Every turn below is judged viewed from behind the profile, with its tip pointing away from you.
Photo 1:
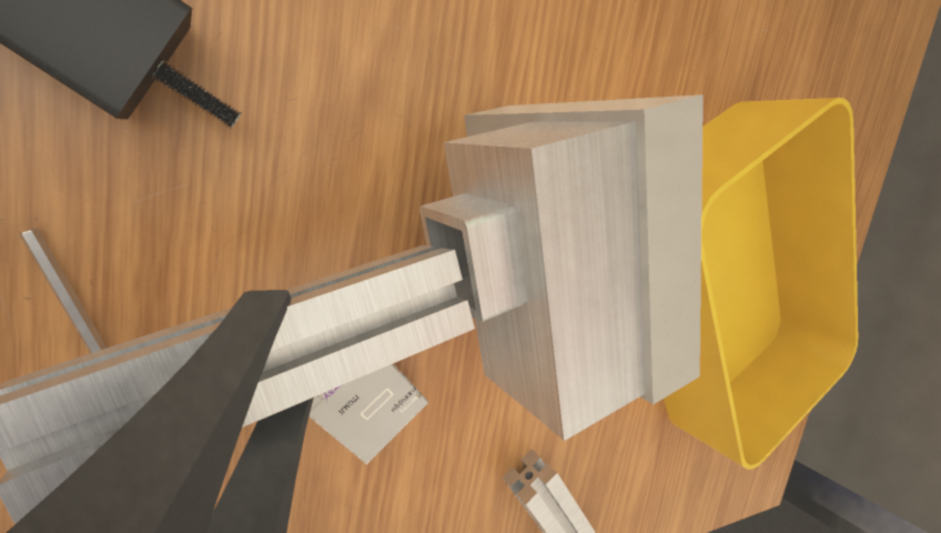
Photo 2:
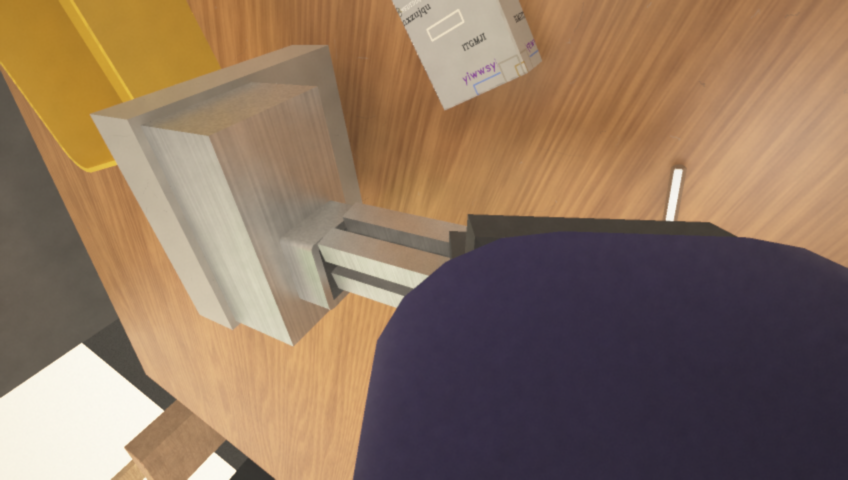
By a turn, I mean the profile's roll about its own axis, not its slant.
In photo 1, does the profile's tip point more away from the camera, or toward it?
Away
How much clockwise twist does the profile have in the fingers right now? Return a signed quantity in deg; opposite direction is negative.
-25.4
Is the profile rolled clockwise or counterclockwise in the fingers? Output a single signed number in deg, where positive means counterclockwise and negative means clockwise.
25.4
